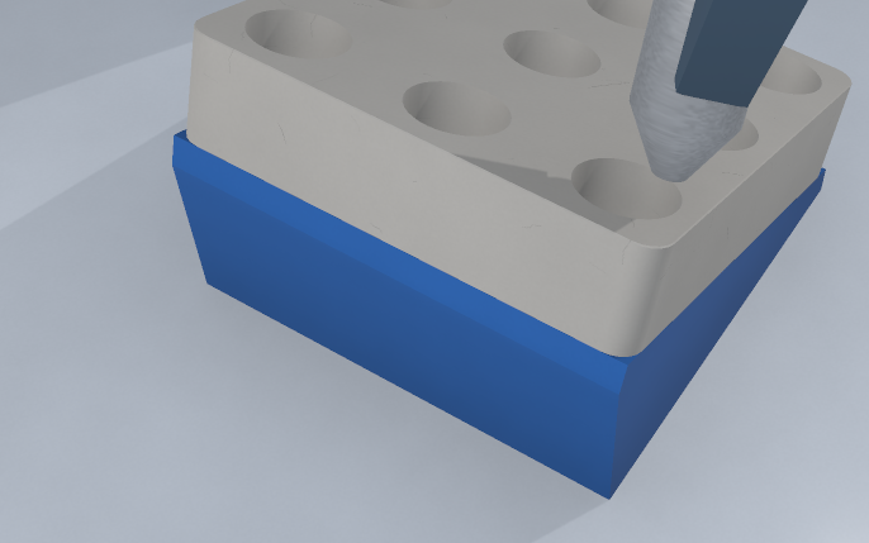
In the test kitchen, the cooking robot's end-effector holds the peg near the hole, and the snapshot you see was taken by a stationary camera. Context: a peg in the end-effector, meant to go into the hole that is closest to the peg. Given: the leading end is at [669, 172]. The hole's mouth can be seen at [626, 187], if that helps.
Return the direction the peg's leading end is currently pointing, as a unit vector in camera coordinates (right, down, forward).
[-0.21, 0.80, 0.56]
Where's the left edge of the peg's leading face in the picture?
[651, 167]
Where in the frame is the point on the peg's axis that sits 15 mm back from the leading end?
[687, 107]
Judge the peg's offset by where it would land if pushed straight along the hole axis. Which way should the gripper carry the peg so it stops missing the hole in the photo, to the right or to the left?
It should carry it to the left.
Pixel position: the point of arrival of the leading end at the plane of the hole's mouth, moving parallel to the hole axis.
[660, 203]
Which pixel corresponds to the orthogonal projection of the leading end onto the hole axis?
[635, 157]
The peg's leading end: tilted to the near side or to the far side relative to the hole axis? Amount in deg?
near side, 1.7 degrees
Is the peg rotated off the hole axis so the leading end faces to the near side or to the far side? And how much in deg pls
near side, 1.7 degrees
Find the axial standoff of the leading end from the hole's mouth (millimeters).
7.5 mm
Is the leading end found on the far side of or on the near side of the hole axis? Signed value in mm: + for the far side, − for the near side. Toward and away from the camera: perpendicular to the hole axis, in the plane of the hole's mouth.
-2.4
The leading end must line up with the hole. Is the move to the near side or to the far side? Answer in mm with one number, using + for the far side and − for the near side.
+2.4
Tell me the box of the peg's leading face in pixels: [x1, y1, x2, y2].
[650, 163, 688, 182]
